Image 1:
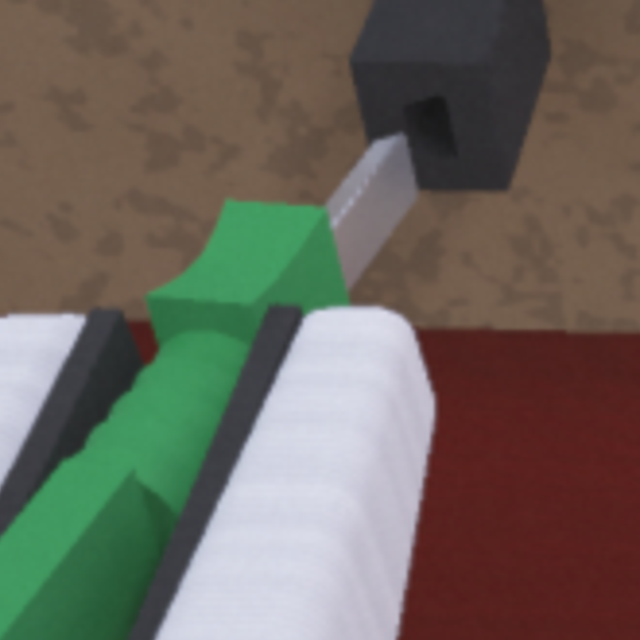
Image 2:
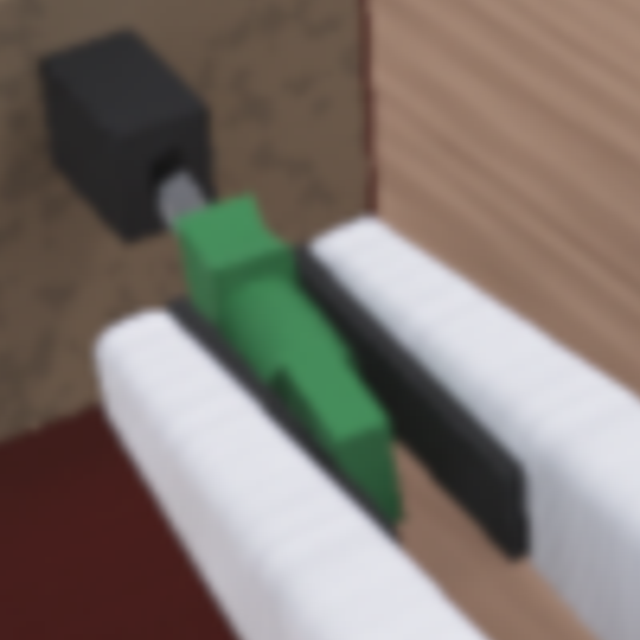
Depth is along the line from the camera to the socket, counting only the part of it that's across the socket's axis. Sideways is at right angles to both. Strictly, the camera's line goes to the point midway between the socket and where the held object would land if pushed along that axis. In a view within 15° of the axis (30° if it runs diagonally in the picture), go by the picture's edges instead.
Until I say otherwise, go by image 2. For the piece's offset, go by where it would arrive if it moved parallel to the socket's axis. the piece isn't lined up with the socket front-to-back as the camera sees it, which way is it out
forward, toward the camera
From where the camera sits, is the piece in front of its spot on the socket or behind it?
in front
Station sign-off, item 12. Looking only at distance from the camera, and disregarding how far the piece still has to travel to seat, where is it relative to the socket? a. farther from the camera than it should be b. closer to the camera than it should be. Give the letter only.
b
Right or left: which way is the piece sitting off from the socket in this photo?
left
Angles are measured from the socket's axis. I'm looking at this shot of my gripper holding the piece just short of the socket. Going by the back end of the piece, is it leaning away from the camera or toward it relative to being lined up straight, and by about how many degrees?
Toward the camera, 11°
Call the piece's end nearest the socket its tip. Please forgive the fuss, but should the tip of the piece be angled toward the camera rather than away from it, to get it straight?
Yes
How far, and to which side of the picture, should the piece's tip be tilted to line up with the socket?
4° to the left
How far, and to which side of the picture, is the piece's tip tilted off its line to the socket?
4° to the right
